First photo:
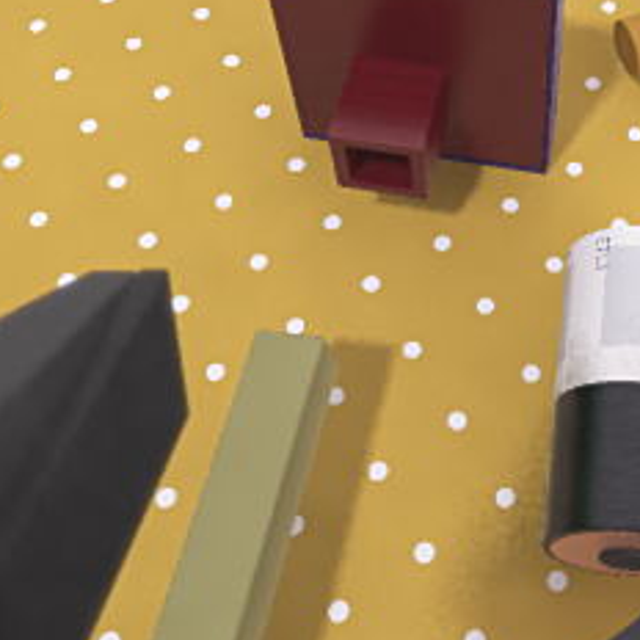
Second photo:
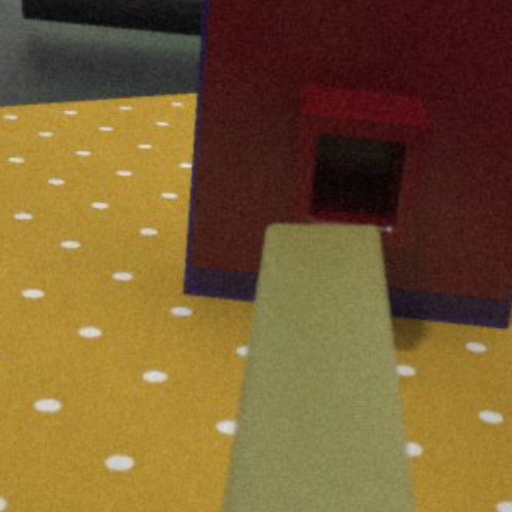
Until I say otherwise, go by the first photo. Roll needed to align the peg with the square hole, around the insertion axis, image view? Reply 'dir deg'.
cw 5.7
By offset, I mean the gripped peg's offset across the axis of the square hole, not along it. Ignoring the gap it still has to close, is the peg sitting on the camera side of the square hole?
No
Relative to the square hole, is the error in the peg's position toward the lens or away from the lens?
Away from the lens
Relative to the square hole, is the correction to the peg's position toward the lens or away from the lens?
Toward the lens
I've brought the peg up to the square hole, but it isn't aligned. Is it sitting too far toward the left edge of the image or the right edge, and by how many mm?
The left edge, 5.0 mm
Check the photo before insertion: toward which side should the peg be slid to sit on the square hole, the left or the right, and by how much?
The right, 5.0 mm
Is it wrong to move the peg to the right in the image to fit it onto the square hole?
No
